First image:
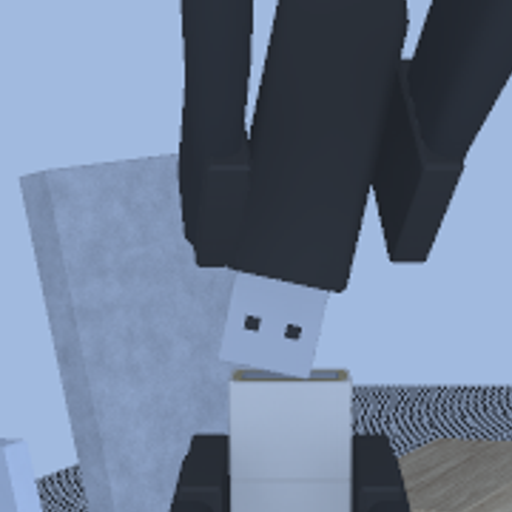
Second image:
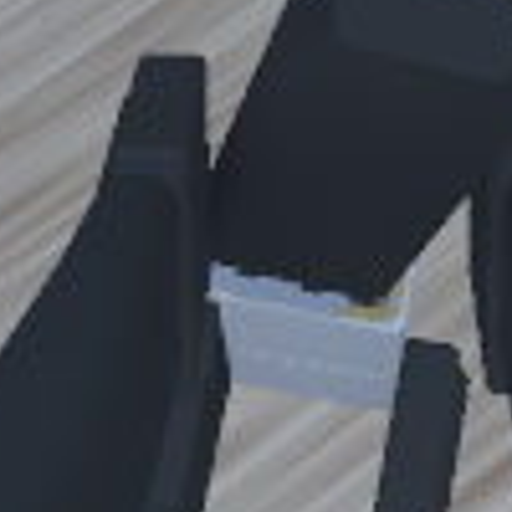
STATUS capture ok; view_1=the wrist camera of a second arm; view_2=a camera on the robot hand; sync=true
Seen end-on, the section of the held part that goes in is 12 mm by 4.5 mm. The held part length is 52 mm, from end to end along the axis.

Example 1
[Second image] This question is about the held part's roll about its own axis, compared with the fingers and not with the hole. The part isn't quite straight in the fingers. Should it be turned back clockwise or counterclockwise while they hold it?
It should be turned back counterclockwise, 11 degrees.

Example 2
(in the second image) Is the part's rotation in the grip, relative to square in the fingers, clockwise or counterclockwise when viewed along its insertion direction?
Clockwise

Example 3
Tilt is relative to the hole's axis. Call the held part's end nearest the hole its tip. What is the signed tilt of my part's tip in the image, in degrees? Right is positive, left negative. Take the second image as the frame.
-12°

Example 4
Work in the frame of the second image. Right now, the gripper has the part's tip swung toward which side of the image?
Left

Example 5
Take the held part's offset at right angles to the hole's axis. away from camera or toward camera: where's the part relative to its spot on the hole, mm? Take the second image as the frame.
toward camera, 0.9 mm

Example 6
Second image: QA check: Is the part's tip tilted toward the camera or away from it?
The tip is tilted 3° away from the camera.

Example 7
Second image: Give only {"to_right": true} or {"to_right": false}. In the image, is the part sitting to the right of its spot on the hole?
{"to_right": false}
